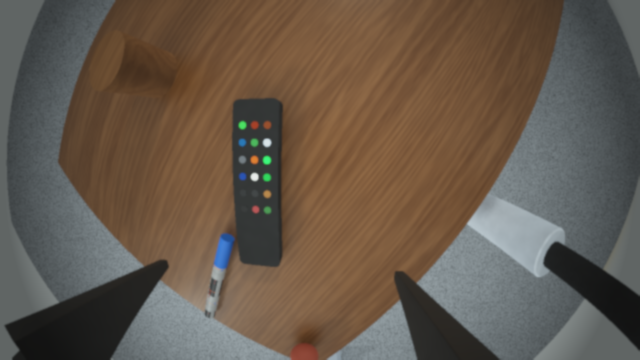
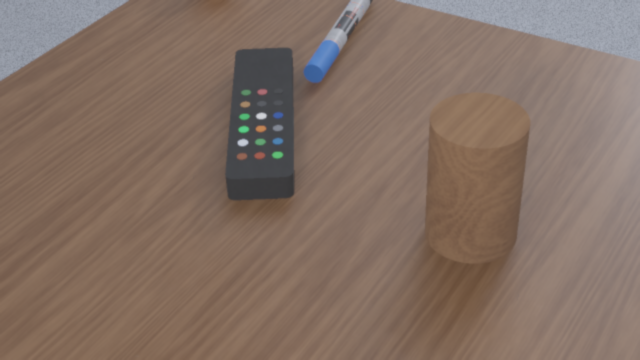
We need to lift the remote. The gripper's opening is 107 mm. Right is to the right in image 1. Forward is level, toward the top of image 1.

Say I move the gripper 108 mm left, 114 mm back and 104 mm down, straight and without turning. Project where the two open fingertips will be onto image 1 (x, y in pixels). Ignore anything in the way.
[171, 287] and [250, 301]

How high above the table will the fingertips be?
38 mm

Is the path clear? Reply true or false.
true
